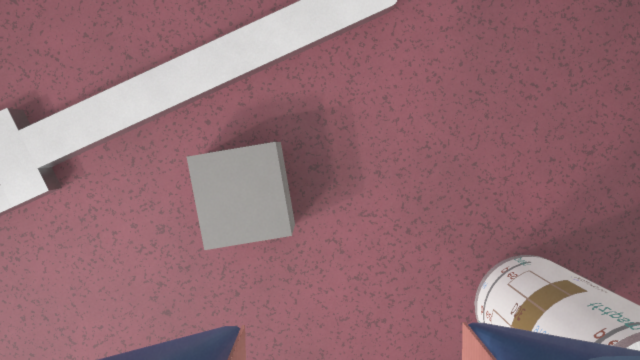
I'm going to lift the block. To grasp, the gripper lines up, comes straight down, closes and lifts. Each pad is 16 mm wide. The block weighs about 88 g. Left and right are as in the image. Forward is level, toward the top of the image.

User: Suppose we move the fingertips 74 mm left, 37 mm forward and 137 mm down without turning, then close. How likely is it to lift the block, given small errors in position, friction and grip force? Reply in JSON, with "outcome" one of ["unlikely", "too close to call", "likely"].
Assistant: {"outcome": "unlikely"}

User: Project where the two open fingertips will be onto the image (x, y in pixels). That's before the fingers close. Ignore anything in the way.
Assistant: [159, 187] and [268, 186]

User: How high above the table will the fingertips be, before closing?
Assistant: 19 mm
